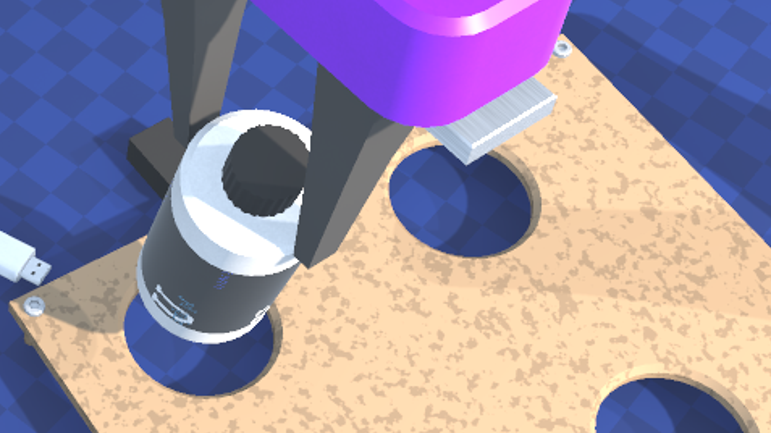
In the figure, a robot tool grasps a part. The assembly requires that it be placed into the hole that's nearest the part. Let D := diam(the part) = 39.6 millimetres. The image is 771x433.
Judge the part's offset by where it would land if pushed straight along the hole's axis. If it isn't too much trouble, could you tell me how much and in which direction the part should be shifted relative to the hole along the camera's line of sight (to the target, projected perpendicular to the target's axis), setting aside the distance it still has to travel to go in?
1.9 mm away from the camera
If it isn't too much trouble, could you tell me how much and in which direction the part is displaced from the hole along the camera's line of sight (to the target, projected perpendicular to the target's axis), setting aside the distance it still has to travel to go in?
1.9 mm toward the camera
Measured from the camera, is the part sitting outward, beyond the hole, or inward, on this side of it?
Inward
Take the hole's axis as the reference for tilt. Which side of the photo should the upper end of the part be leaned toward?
The left.
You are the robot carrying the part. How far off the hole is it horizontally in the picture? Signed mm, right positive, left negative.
-1.8 mm
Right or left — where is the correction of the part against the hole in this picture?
Right
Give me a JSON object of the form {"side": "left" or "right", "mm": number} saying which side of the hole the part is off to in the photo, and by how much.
{"side": "left", "mm": 1.8}
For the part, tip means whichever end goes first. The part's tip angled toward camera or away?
away
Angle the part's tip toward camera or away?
toward
